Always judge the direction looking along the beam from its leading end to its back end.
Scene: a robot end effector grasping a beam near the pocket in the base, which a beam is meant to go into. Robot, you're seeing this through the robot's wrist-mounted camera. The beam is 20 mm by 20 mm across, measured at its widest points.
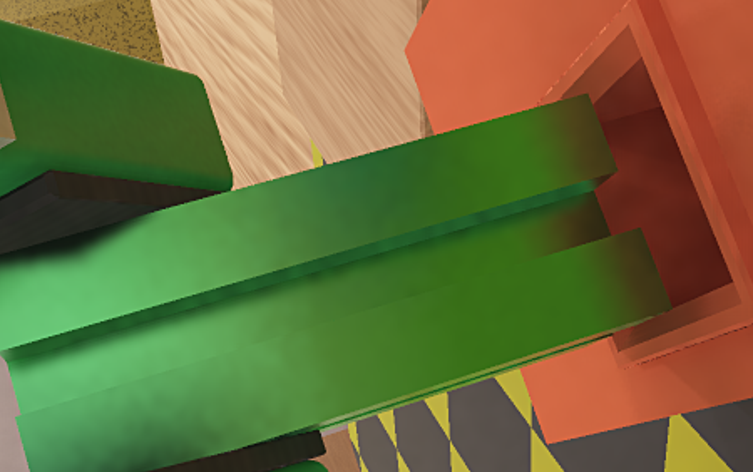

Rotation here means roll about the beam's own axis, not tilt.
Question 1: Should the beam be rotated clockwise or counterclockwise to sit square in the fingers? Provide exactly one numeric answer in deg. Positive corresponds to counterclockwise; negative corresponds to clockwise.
0
